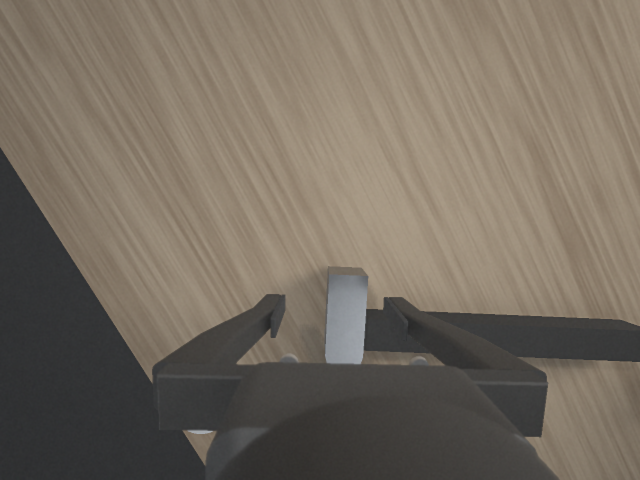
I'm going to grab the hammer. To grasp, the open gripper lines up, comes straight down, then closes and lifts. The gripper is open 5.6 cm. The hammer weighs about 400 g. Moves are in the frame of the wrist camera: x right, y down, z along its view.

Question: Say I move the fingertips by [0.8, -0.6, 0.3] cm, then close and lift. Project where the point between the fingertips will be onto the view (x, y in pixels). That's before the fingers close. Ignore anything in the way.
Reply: [347, 291]

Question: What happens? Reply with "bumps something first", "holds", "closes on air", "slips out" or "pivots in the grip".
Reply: closes on air

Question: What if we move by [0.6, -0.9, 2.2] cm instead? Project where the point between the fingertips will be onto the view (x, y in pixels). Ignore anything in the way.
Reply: [341, 281]

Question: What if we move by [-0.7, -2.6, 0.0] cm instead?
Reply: [323, 258]

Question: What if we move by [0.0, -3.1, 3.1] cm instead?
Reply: [331, 247]

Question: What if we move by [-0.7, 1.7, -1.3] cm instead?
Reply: [322, 342]

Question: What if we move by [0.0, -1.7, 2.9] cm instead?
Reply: [332, 267]

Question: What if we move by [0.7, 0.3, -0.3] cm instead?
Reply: [346, 310]

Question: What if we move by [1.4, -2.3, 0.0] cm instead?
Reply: [358, 264]
